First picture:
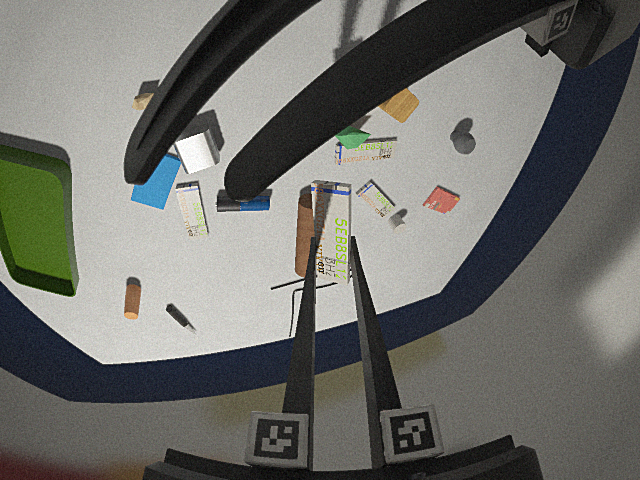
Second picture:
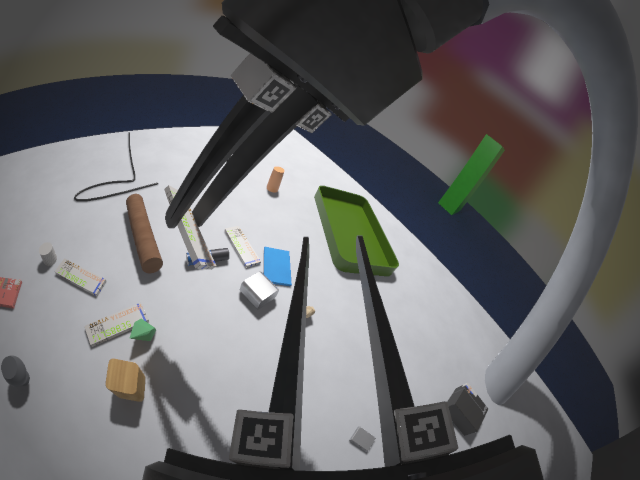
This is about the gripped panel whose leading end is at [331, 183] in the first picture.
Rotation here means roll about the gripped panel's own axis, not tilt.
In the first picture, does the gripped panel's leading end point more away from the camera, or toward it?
toward

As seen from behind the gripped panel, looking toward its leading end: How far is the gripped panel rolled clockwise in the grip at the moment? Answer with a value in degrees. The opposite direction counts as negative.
-24

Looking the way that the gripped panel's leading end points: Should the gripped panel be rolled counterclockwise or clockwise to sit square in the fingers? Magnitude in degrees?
24° clockwise
